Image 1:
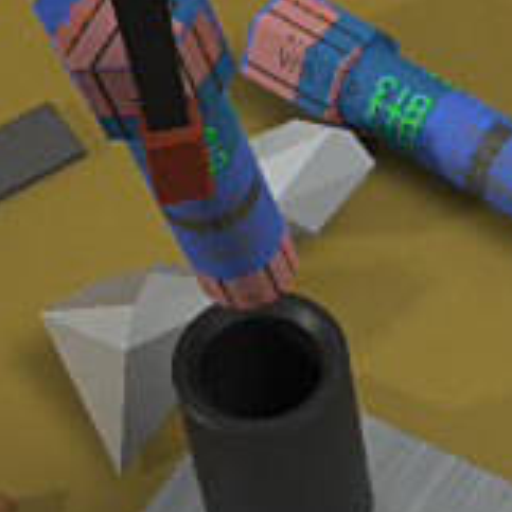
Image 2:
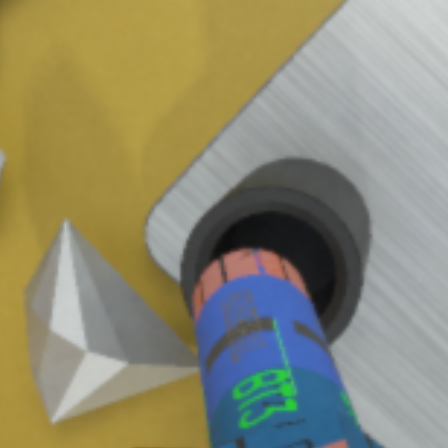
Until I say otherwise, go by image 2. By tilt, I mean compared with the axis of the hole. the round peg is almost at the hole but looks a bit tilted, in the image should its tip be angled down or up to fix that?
its tip should be angled down.
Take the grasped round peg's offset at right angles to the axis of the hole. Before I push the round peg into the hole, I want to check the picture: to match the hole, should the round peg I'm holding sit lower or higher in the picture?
lower
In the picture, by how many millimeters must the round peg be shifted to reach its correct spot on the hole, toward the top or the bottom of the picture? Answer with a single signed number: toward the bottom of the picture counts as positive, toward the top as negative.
+1 mm
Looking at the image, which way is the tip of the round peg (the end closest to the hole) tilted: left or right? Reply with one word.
left
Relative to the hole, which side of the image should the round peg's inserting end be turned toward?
Right
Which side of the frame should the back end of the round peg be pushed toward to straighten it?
Left
